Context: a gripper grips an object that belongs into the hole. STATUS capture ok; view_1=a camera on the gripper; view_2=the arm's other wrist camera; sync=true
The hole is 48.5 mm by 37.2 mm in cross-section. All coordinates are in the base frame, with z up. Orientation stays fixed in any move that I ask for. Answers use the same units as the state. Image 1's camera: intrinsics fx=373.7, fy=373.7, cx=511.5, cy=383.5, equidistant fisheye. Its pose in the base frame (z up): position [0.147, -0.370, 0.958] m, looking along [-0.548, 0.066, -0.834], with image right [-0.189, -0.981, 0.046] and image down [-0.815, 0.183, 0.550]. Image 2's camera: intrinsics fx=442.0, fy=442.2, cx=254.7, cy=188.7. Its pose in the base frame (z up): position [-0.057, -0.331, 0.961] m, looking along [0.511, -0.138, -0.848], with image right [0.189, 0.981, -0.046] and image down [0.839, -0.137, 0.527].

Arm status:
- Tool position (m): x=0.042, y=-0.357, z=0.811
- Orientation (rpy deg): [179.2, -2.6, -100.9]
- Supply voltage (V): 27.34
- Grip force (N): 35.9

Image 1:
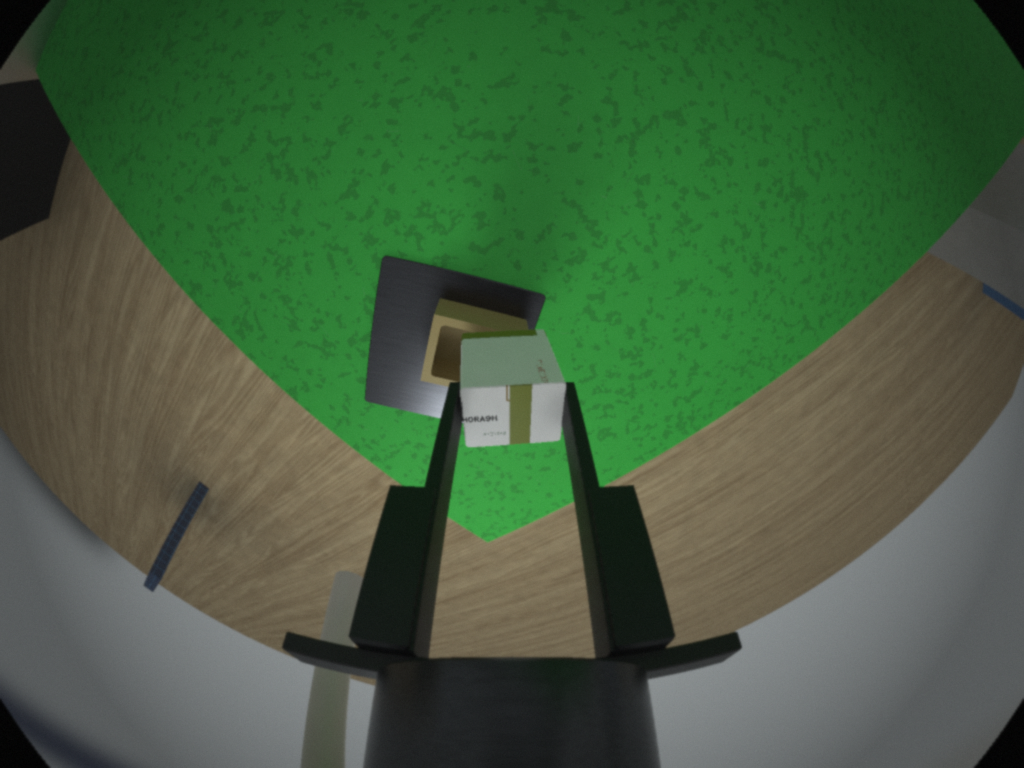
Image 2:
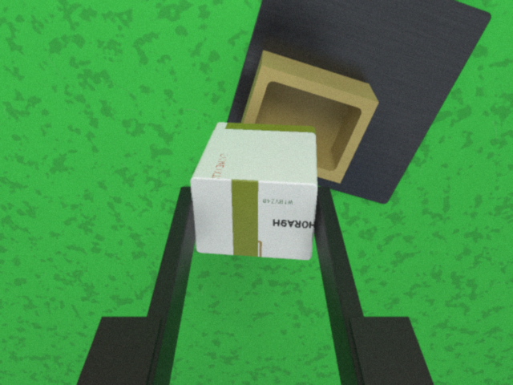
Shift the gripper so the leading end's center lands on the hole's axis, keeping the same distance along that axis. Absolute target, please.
x=0.037, y=-0.337, z=0.811

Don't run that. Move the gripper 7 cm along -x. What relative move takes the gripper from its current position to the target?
x=-0.070, y=0.000, z=0.000

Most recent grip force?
35.9 N
